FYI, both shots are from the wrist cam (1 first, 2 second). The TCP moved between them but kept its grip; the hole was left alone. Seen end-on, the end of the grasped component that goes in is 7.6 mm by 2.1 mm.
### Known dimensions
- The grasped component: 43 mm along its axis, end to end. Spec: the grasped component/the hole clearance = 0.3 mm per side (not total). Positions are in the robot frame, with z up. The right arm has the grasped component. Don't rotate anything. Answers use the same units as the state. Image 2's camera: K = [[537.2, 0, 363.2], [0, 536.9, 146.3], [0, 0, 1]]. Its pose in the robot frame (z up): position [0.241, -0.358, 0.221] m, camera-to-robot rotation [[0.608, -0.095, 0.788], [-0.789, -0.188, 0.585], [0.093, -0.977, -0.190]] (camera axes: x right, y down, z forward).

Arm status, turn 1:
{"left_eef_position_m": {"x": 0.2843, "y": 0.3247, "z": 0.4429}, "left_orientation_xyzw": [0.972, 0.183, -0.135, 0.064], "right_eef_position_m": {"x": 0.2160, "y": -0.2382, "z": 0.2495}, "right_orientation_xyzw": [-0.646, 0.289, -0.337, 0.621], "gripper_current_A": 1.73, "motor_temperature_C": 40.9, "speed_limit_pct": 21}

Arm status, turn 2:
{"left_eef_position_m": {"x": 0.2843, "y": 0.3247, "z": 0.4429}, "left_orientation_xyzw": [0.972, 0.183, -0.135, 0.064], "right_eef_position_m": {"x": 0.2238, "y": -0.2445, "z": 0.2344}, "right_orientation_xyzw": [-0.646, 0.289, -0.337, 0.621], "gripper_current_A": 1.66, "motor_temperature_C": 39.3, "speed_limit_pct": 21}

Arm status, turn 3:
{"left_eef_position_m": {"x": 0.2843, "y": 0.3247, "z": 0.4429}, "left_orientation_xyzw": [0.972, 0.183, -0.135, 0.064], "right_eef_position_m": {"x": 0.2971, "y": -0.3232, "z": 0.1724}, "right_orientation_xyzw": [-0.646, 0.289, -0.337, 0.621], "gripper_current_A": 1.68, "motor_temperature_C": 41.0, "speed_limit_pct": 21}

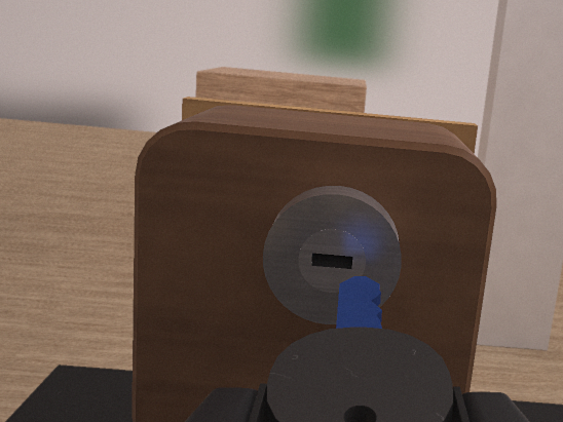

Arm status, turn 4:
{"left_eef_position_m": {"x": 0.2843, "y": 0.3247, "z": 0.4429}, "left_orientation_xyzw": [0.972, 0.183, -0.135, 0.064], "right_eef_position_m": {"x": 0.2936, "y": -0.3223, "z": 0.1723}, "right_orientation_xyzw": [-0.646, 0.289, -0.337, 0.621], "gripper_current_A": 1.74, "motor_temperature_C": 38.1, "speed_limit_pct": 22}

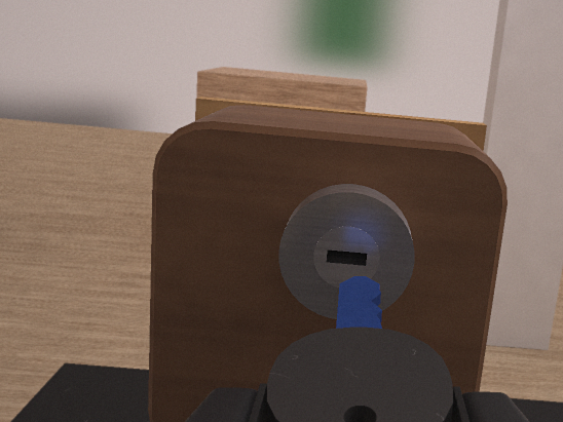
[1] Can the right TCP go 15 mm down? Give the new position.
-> {"x": 0.2936, "y": -0.3223, "z": 0.1573}
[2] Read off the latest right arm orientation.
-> [-0.646, 0.289, -0.337, 0.621]
